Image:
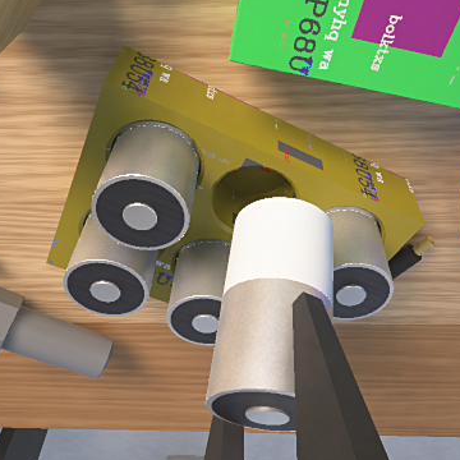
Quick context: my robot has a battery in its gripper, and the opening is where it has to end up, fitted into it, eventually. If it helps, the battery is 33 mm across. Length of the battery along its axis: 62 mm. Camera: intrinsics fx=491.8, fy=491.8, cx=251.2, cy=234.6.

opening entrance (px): [254, 204]
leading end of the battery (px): [283, 229]
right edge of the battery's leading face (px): [333, 232]
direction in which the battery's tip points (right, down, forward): [0.11, -0.79, 0.60]
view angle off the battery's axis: 52°
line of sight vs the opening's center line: 38°
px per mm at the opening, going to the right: 2.4
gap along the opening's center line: 34 mm
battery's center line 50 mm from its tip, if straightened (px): [290, 356]
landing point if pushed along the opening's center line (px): [280, 171]

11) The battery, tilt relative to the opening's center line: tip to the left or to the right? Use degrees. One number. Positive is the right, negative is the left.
6

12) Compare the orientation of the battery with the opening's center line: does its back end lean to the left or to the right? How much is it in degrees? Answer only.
left, 6°

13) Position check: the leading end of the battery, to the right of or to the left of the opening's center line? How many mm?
right, 11 mm

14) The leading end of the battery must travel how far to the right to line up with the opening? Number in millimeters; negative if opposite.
-11

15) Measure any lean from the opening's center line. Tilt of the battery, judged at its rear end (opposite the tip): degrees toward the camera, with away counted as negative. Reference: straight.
-11°

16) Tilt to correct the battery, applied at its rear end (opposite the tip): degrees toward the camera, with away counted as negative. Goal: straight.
11°

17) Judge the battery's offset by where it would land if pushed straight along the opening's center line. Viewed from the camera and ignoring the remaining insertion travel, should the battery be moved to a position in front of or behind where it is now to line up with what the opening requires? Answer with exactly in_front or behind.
behind

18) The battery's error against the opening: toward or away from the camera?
Toward
